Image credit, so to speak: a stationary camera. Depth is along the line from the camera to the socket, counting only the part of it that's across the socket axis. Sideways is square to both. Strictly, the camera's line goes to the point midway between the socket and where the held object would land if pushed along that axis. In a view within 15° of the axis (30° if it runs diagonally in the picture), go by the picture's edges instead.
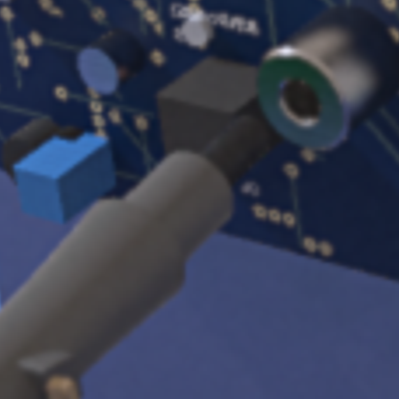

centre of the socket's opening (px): (299, 101)
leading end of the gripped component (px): (252, 134)
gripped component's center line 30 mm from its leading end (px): (57, 327)
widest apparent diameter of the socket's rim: 47 px
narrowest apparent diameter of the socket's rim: 33 px
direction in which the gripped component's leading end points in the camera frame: [0.51, -0.43, 0.75]
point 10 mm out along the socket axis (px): (237, 150)
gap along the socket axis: 8.9 mm
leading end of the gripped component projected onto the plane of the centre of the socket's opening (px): (307, 90)
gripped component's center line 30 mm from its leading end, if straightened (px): (39, 303)
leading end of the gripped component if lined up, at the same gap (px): (244, 145)
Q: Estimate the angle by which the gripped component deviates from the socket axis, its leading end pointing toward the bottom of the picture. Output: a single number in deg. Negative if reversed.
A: -5
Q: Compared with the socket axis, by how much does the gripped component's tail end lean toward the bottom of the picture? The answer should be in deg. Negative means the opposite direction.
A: 5
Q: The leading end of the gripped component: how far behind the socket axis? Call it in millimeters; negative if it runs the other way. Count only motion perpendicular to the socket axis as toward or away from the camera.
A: -1.7
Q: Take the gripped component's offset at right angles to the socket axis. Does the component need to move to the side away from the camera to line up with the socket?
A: Yes
